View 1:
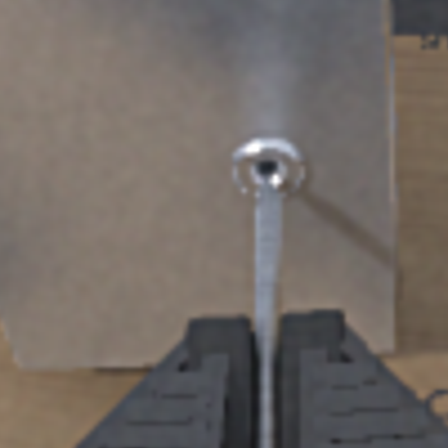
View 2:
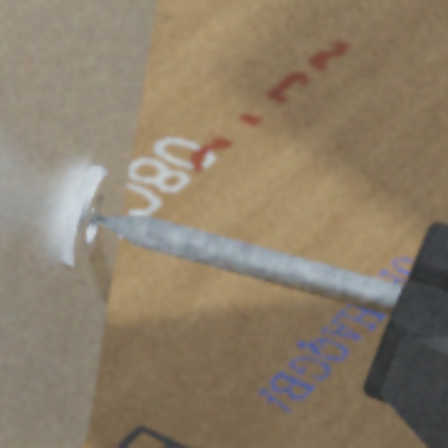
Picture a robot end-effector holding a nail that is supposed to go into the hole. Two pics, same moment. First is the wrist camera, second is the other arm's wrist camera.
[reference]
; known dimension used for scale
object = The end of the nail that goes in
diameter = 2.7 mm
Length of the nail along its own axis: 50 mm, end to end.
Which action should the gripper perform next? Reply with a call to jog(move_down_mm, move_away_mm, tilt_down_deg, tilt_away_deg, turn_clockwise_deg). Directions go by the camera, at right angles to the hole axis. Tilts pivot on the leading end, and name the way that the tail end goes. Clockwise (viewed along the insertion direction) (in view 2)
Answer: jog(0.1, 0.1, 0, 0, 0)
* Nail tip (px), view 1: (268, 173)
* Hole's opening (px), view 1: (268, 172)
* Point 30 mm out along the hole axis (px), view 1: (265, 362)
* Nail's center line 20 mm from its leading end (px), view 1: (267, 291)
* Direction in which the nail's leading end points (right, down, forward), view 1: [0.00, -0.57, 0.82]
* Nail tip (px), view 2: (96, 218)
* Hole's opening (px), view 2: (95, 219)
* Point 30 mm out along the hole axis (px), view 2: (445, 316)
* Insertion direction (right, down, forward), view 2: [-0.90, -0.31, 0.30]
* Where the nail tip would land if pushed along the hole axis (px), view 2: (95, 218)
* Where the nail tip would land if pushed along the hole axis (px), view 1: (268, 172)
